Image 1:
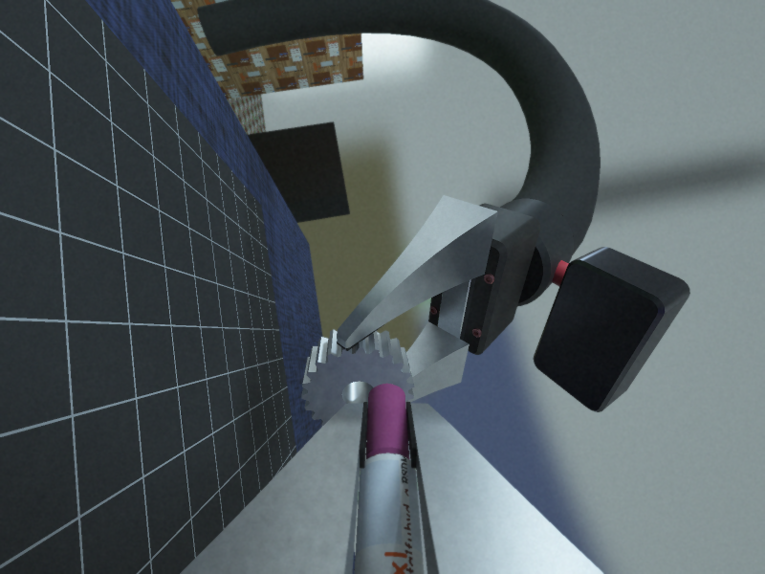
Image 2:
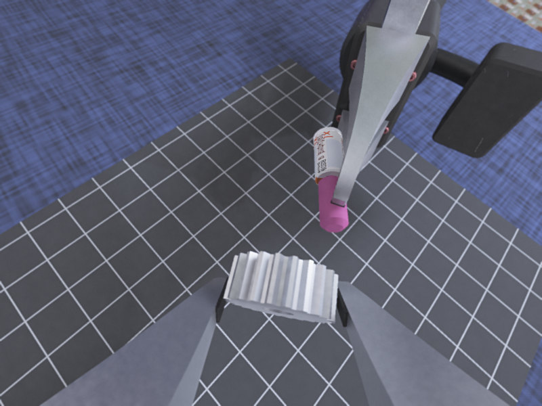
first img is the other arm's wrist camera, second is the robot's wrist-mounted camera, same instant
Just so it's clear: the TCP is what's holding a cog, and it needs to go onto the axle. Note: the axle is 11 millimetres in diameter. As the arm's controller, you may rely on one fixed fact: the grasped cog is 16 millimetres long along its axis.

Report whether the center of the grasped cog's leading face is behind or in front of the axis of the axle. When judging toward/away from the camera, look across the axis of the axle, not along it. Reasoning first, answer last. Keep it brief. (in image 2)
Image 2: leading end at x=284, y=269, axle at x=334, y=228
Image 1: leading end at x=358, y=394, axle at x=386, y=391
Let g be the gap along the axis, d the offset away from image 2's camera, and s the offset to the right in image 2
s ≈ -19.5 mm
In image 2 it looks 15.3 mm out along the axis: 0.89 g + 0.45 d + 0.05 s = 15.3
In image 1 it looks -10.3 mm across the axis (right is positive): -0.99 d + 0.15 s = -10.3
Solving: g = 14.5 mm, d = 7.4 mm
Final answer: behind
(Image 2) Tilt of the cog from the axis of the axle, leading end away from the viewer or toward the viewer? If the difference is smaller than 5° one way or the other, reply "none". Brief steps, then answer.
Leading end at x=284, y=269
10 mm back along its center line: x=280, y=295
If it were straight, that would be at x=283, y=295
The difference has a component of 0.4 px away from the viewer
At about 0.67 px/mm, that's 0.4 / 0.67 = 0.6 mm
Its rear end leans asin(0.6 / 10) = 3° that way, so its leading end points toward the viewer
Final answer: none
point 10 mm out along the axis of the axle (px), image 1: x=386, y=367
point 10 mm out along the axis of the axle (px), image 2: x=336, y=252
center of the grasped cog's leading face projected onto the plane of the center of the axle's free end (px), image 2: x=286, y=236
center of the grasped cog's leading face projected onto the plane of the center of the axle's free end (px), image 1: x=356, y=429
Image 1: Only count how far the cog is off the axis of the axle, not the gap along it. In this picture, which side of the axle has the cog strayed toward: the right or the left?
It has strayed toward the left.
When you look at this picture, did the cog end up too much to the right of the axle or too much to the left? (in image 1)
left
